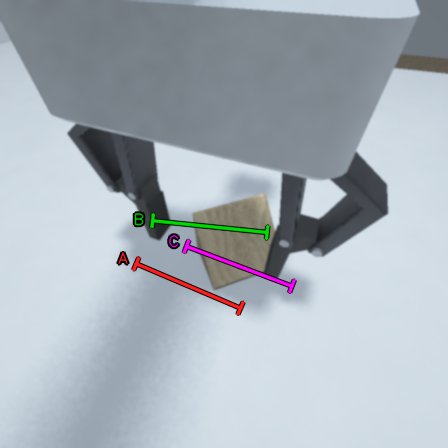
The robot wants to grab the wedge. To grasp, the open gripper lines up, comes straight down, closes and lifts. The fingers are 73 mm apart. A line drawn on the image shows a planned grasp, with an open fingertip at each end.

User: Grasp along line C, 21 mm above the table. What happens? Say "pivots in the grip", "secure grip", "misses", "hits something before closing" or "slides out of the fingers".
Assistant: slides out of the fingers
